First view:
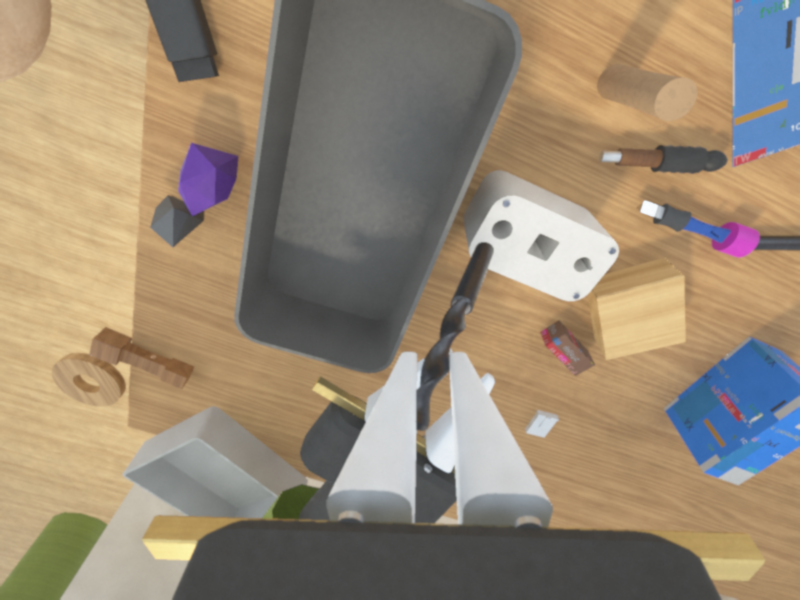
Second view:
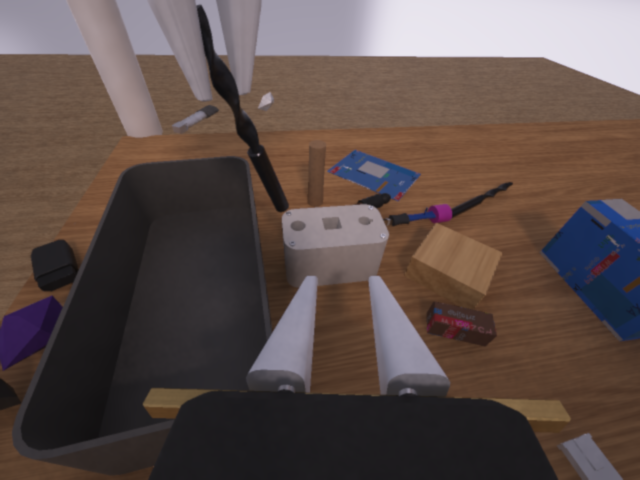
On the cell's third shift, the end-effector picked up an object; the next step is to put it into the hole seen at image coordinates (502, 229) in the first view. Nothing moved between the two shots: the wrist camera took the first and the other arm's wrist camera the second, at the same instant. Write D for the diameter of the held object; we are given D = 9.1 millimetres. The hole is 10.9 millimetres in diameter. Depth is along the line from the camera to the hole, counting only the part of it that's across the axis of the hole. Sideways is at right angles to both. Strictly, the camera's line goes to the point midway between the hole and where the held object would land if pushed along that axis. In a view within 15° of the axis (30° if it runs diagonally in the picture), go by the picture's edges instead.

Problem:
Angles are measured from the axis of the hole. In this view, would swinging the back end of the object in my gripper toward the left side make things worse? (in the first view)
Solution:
Yes
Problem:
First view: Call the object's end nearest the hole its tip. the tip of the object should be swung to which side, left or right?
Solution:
left
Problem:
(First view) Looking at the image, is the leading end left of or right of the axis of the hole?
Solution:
left
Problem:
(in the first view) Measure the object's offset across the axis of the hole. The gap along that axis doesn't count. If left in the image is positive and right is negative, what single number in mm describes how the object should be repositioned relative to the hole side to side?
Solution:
-10.8 mm
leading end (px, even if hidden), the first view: (484, 249)
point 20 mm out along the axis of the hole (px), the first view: (508, 246)
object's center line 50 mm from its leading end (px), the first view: (459, 310)
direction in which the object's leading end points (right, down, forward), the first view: [0.35, -0.56, 0.75]
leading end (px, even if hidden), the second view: (282, 207)
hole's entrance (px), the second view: (298, 225)
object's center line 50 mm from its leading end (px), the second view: (253, 145)
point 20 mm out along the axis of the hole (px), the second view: (297, 203)
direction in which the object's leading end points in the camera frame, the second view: [0.18, 0.52, 0.83]
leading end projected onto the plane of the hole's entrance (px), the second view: (284, 231)
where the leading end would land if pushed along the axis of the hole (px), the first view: (479, 230)
